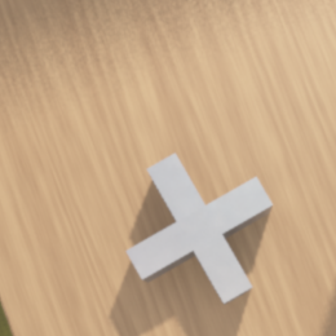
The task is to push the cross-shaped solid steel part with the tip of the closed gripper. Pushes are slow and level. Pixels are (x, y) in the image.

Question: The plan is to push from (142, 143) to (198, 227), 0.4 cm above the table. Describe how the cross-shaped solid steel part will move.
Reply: It slides along with almost no turn.
